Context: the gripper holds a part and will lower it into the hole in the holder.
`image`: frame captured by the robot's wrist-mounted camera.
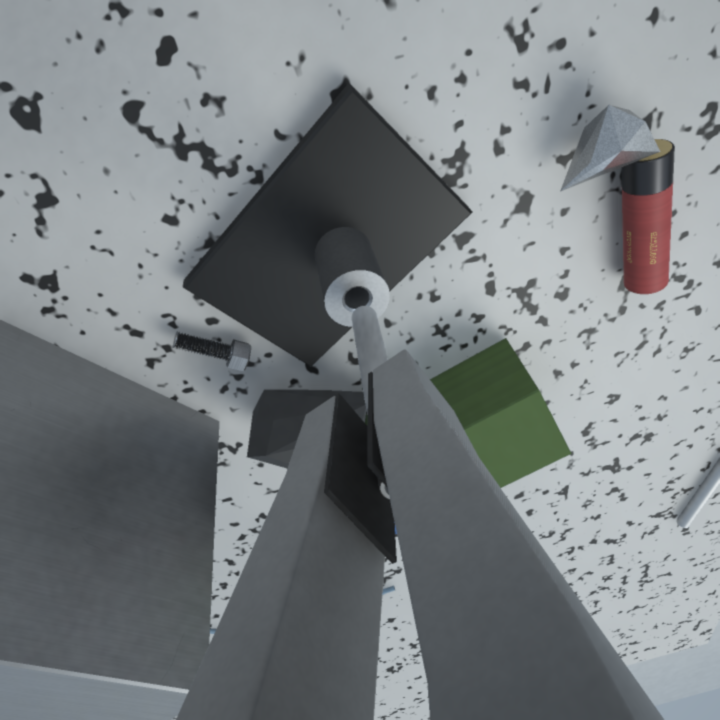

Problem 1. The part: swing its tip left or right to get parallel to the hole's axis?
left
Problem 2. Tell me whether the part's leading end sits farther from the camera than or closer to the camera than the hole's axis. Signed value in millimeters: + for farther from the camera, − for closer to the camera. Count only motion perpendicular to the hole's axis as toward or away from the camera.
1.6
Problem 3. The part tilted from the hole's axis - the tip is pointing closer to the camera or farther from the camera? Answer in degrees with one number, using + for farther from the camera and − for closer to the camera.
8
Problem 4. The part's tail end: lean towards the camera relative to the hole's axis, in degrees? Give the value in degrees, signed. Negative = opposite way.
8
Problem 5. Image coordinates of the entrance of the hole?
[357, 299]
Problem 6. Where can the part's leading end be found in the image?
[364, 317]
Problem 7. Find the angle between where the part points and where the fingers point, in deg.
9
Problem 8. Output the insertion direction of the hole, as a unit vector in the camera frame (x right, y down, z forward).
[-0.17, -0.62, 0.77]
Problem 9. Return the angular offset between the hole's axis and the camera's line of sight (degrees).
33
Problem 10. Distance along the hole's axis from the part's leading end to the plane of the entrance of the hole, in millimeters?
6.6 mm
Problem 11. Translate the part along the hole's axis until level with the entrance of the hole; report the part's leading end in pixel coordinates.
[360, 304]
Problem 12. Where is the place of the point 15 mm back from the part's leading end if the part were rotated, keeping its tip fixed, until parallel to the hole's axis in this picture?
[374, 351]
